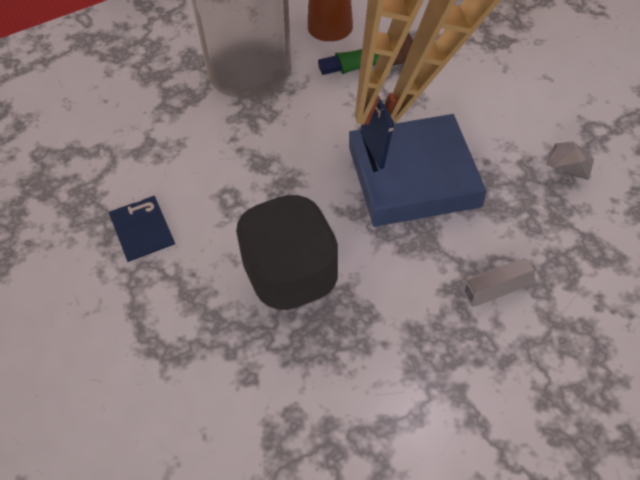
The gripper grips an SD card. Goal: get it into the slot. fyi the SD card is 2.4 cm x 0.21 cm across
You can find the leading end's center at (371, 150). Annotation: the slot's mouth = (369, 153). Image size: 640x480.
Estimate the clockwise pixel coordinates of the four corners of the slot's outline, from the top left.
(361, 135), (366, 134), (378, 171), (373, 172)

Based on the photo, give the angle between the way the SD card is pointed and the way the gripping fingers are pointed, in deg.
16 degrees

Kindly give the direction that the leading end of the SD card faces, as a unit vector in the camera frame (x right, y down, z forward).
[-0.08, 0.54, 0.84]

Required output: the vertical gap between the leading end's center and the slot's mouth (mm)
13 mm

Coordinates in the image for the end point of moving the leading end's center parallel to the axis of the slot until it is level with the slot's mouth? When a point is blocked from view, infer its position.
(371, 167)

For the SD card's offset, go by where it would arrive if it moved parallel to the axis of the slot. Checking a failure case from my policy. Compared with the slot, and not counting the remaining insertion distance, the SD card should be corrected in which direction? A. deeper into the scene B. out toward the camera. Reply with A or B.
A

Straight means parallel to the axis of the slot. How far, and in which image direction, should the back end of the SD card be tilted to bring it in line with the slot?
6° to the left

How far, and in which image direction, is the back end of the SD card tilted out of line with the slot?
6° to the right

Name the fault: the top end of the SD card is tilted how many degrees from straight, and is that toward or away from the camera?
2 degrees toward the camera

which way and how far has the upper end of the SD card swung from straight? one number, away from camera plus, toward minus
-2°

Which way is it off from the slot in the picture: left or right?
Right

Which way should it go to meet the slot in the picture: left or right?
Left

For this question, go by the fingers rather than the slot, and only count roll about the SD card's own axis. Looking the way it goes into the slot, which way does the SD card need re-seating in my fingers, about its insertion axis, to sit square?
Clockwise

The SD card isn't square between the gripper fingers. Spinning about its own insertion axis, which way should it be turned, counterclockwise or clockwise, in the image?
clockwise

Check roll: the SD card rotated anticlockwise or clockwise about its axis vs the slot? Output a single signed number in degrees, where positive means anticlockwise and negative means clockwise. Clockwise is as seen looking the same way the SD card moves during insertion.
10
